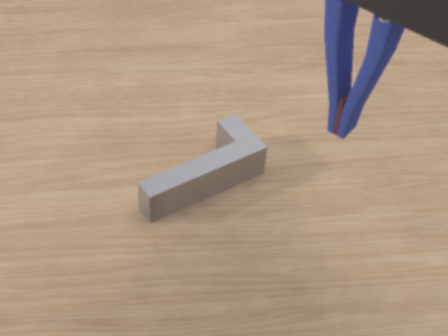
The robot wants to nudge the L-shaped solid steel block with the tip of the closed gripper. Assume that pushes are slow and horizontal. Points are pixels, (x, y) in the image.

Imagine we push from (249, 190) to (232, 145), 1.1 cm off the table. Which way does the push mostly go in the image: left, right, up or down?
up

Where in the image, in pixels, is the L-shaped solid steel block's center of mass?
(209, 169)

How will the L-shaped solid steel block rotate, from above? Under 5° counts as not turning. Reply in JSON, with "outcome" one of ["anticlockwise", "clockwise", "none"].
{"outcome": "anticlockwise"}
